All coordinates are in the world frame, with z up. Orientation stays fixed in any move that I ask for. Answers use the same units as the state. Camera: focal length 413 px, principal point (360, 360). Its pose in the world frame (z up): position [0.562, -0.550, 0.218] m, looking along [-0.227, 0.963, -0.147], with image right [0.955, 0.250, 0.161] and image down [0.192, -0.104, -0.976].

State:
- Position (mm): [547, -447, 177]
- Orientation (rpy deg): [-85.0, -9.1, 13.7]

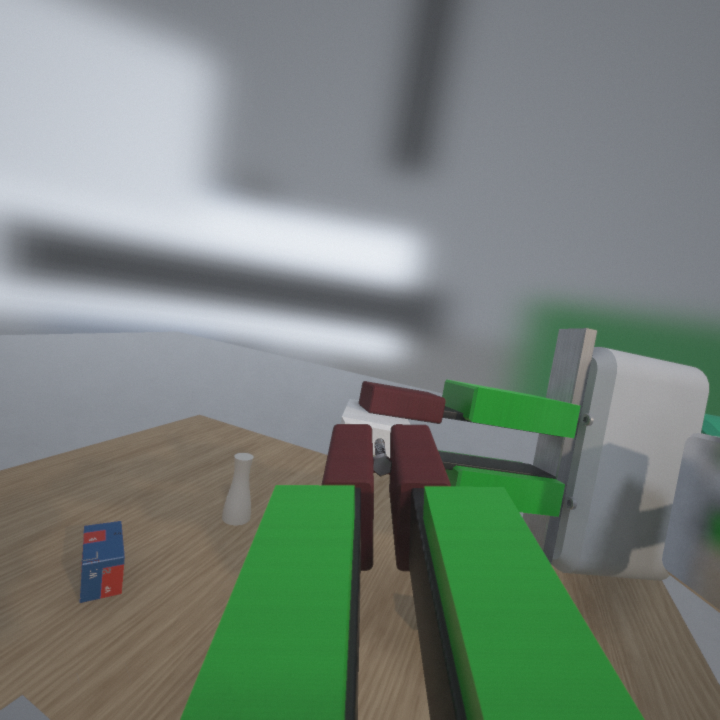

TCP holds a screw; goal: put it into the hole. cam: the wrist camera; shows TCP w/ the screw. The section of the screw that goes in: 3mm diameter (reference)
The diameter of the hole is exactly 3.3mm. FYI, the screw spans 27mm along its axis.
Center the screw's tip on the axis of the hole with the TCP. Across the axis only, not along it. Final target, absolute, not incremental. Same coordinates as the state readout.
[547, -447, 176]
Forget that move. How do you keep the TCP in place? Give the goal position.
[547, -447, 177]
